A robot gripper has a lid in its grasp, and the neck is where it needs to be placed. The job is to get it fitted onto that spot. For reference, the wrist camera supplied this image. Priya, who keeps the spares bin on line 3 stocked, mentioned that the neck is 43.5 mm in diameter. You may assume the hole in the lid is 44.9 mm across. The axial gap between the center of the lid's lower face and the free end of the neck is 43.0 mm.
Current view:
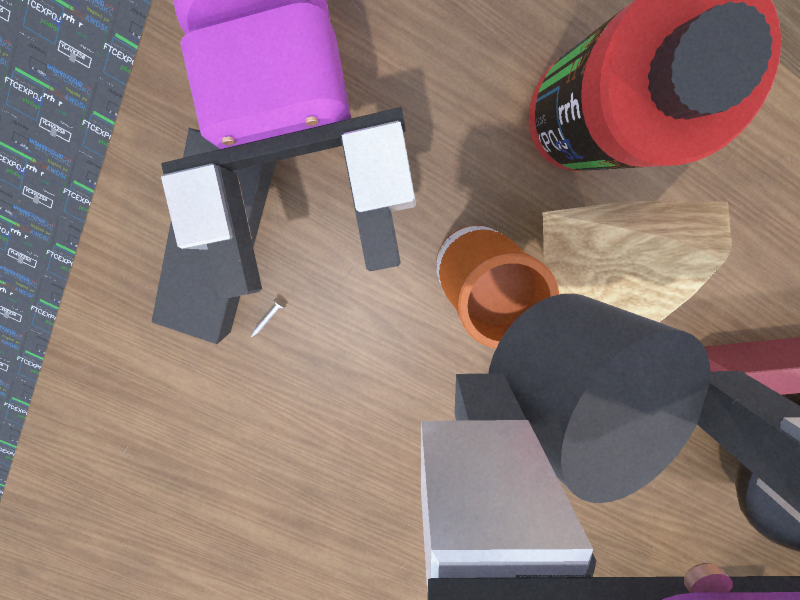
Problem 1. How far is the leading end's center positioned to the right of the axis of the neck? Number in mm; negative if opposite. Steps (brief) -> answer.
Leading end at [551, 365], neck at [509, 304]
Gap along the axis ≈ 43.0 mm
Pushed straight on, it lands at [513, 318]
Its miss has a component of 5.5 px right
Scale that way ≈ 2.31 px/mm
Offset = 5.5 / 2.31 = 2.4 mm
So: 2.4

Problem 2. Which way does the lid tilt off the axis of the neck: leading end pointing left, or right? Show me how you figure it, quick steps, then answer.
Leading end at [551, 365]
30 mm back along its center line: [637, 419]
If it were straight, that would be at [599, 424]
The difference has a component of 42.0 px right
At about 4.03 px/mm, that's 42.0 / 4.03 = 10.4 mm
Its tail end leans asin(10.4 / 30) = 20° that way, so its leading end points left
So: left

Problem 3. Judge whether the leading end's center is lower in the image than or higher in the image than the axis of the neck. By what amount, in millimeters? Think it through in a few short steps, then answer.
Leading end at [551, 365], neck at [509, 304]
Gap along the axis ≈ 43.0 mm
Pushed straight on, it lands at [513, 318]
Its miss has a component of 14.3 px toward the bottom of the picture
Scale that way ≈ 2.19 px/mm
Offset = 14.3 / 2.19 = 6.5 mm
So: 6.5 mm lower

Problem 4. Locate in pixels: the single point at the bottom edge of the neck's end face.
[504, 348]

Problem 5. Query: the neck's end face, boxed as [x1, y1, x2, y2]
[460, 256, 558, 347]

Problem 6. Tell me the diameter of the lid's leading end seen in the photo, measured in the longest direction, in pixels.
151

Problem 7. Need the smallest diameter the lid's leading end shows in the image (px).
105

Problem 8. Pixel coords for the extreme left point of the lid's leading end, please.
[486, 378]

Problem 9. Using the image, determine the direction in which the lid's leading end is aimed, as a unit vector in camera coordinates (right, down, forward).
[-0.34, -0.29, 0.89]

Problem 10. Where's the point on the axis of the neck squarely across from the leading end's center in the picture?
[547, 347]
